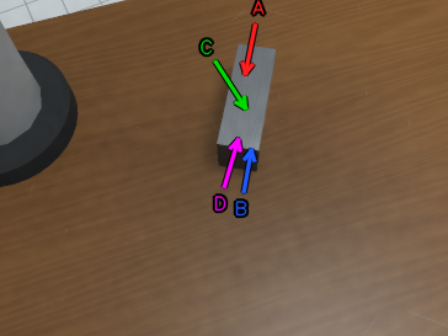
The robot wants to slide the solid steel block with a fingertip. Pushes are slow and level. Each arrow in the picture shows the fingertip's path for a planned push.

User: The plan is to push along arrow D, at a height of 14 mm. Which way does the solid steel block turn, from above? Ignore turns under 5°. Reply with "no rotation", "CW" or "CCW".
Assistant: no rotation
